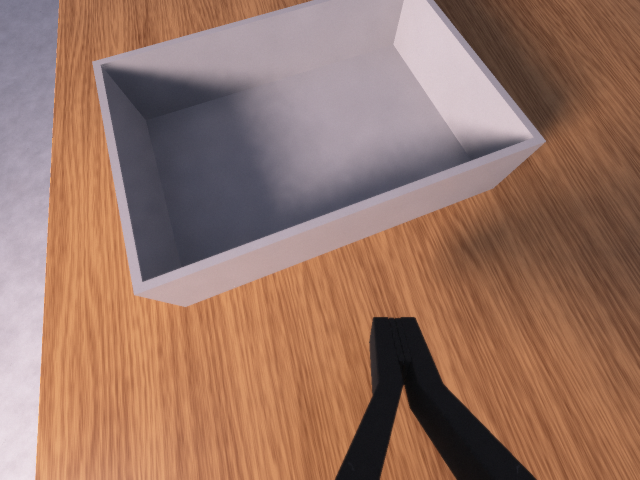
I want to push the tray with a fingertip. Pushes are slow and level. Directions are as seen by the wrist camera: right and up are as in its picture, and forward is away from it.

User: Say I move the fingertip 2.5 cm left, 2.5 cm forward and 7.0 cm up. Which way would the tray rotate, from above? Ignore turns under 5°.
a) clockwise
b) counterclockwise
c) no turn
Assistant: c

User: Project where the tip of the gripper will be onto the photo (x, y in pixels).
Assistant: [328, 172]

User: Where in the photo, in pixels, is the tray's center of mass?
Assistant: [306, 138]

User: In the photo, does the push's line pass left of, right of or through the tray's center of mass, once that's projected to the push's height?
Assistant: Through it

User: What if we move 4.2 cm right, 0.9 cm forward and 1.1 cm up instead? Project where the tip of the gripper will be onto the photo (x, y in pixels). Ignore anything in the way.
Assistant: [482, 300]

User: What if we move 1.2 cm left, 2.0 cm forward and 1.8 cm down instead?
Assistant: [355, 354]

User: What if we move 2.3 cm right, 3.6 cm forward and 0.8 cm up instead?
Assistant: [418, 295]

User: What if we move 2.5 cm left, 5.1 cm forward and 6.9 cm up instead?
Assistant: [326, 185]
